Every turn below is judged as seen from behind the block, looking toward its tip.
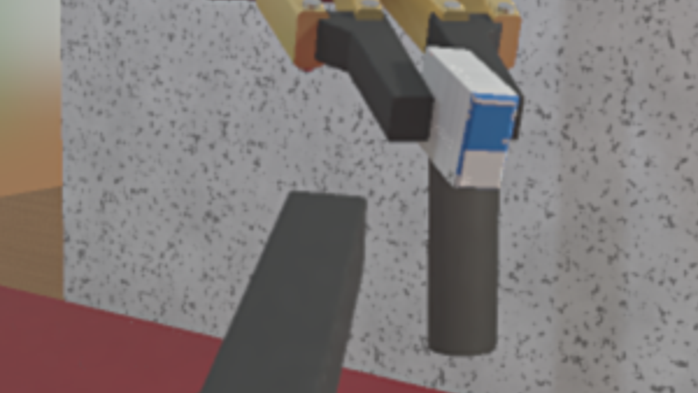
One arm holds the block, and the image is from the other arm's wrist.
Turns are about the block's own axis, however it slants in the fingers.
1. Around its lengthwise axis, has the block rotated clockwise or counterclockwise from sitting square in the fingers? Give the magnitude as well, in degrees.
5° counterclockwise
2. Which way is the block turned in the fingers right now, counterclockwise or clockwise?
Counterclockwise
